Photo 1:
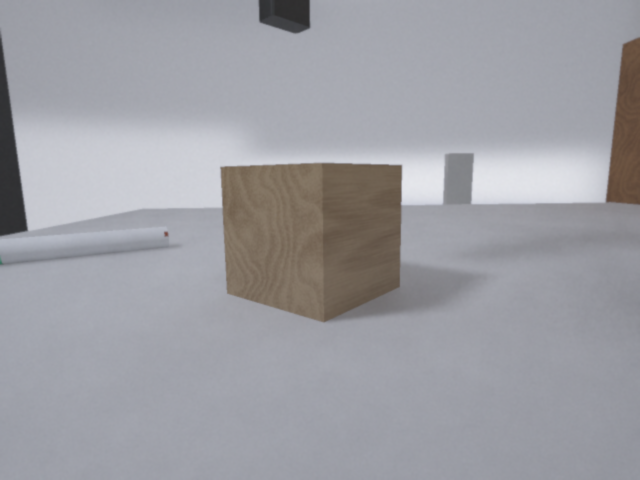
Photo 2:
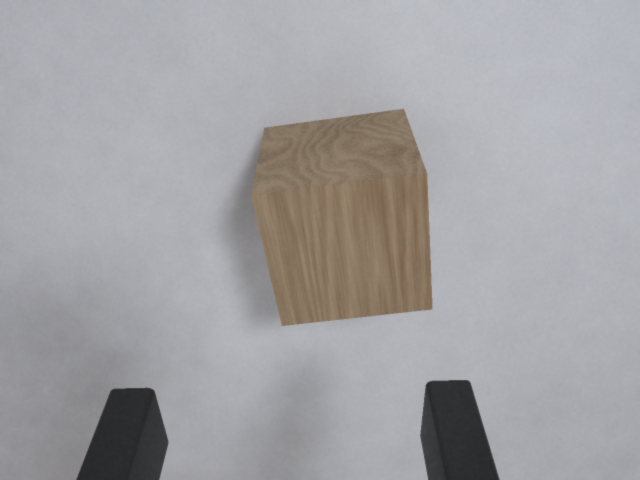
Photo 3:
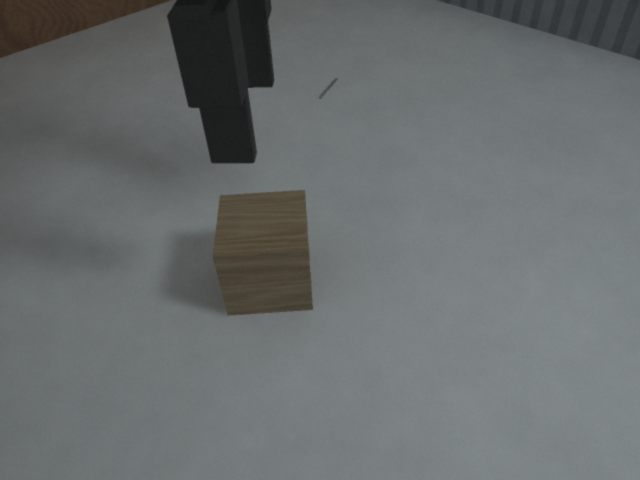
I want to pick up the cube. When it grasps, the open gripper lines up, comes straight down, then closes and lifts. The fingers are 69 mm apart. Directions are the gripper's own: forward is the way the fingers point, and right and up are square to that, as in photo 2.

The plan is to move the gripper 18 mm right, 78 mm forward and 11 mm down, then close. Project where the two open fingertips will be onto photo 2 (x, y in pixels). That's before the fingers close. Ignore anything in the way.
(258, 271) and (436, 267)

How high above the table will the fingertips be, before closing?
46 mm

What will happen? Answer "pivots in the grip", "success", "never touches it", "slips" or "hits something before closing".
success

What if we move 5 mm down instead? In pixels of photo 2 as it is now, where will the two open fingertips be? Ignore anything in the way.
(165, 429) and (421, 423)

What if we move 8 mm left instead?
(131, 418) and (392, 411)

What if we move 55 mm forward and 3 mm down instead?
(198, 295) and (397, 289)

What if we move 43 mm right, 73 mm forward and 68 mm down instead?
(325, 382) and (483, 378)

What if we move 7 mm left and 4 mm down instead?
(137, 427) and (394, 421)

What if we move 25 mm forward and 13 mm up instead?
(173, 318) and (412, 312)

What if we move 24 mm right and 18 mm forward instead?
(257, 367) and (495, 361)
